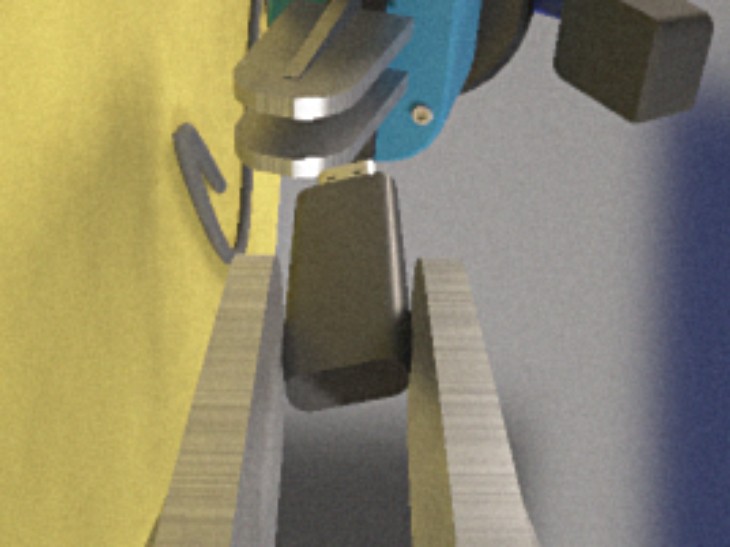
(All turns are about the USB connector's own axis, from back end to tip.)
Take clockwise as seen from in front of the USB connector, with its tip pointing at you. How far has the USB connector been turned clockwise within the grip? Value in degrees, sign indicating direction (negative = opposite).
15
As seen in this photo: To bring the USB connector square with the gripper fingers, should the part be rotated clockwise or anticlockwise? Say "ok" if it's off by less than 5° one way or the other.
clockwise
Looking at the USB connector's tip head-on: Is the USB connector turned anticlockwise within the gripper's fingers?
no
